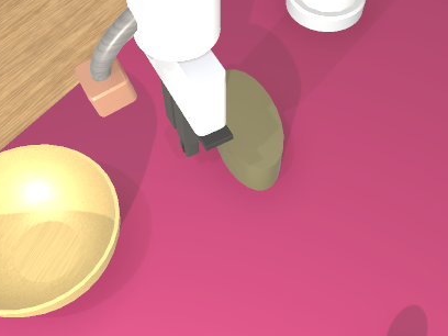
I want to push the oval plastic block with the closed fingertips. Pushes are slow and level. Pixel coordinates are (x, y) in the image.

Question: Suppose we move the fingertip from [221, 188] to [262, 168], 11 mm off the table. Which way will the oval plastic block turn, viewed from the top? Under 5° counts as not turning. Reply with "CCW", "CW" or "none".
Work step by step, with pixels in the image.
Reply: In the image, it goes mostly right.
The center of mass is at [246, 128]. Projected to the push's height, it's at [245, 133].
The push's line passes below the center of mass.
Pushing right, below the center of mass, turns it counterclockwise.
Answer: CCW
